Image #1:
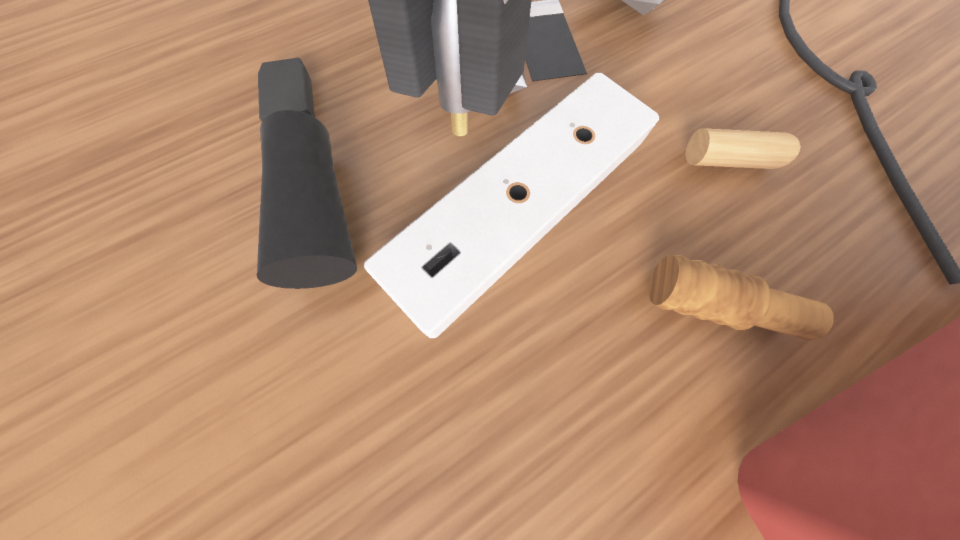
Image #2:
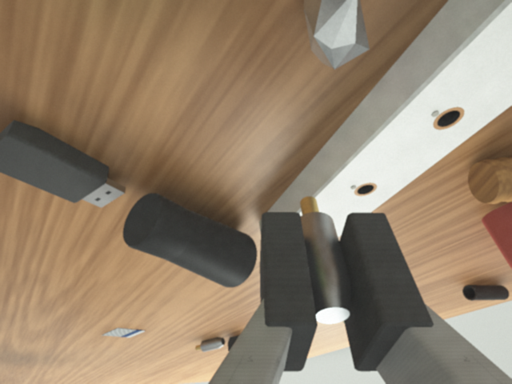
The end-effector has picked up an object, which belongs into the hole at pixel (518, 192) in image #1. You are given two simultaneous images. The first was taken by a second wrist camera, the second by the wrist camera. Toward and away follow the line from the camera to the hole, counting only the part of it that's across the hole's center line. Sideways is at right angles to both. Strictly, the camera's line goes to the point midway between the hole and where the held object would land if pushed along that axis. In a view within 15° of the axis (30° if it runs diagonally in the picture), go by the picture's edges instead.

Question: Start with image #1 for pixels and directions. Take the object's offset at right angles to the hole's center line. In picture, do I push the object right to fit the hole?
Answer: Yes
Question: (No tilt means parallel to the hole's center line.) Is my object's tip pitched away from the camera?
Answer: No.
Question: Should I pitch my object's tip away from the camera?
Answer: Yes.
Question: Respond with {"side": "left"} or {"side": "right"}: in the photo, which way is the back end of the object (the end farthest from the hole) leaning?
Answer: {"side": "left"}
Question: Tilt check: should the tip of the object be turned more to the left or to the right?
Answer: left
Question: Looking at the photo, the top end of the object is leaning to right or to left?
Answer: left
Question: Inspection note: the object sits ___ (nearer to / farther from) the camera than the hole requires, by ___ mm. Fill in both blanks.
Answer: Farther from, 15.8 mm
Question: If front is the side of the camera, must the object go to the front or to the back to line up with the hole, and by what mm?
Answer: To the front, 15.8 mm.
